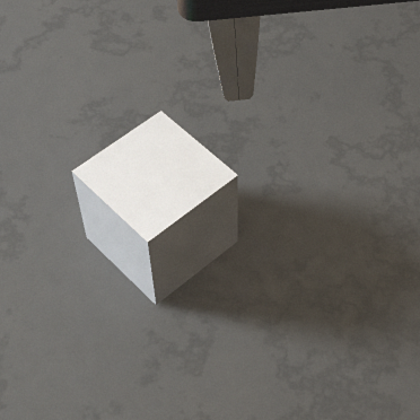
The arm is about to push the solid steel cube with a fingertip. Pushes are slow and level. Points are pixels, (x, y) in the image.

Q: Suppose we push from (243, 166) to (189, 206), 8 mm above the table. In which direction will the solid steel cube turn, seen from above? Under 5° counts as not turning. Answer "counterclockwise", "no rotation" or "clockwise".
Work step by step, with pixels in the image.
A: In the image, it goes mostly left.
The center of mass is at (158, 207). Projected to the push's height, it's at (160, 228).
The push's line passes through the center of mass.
Pushing left, through the center of mass, slides it with almost no turn.
Answer: no rotation
